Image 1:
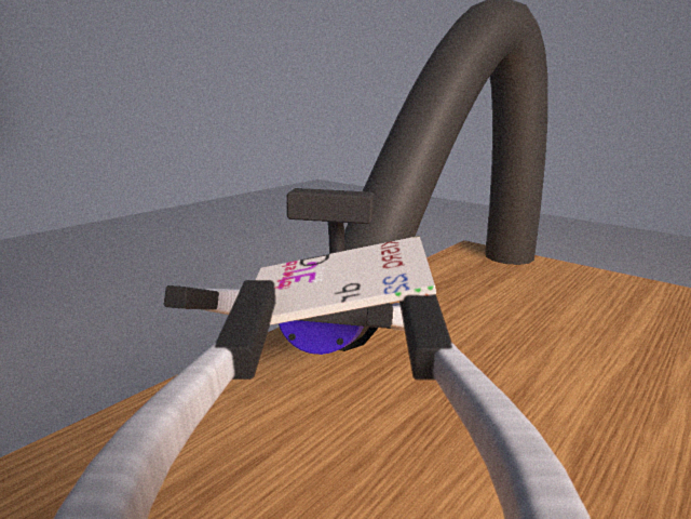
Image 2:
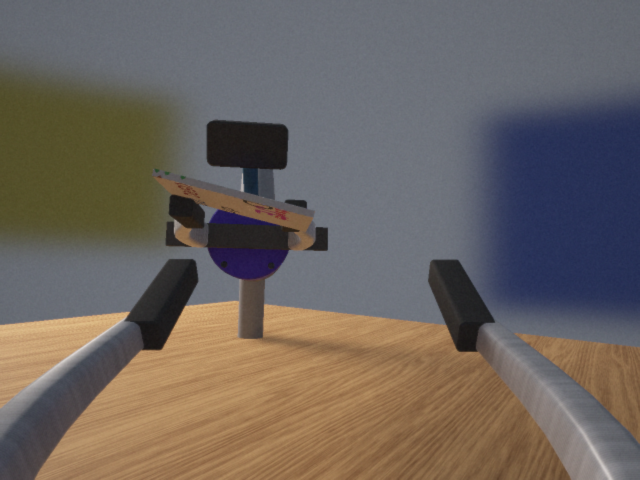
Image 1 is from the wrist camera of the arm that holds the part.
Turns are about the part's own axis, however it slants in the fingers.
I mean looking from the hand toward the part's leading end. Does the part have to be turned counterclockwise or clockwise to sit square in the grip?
Clockwise

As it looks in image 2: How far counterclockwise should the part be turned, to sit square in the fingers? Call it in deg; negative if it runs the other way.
12.7

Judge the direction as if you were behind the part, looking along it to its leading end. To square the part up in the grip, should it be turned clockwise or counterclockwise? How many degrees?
Clockwise, 12.7°

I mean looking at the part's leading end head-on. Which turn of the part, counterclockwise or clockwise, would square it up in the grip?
Counterclockwise
